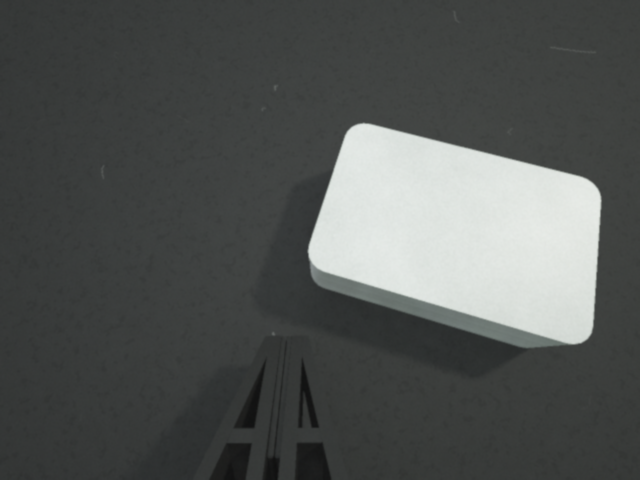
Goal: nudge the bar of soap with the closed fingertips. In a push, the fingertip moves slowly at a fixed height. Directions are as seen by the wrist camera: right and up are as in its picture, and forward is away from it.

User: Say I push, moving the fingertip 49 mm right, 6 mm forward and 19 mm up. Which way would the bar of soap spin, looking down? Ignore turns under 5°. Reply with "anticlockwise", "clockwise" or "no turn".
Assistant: anticlockwise

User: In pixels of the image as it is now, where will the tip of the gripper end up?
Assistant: [450, 282]

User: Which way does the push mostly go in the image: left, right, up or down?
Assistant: right

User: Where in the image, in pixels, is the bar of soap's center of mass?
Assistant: [445, 235]
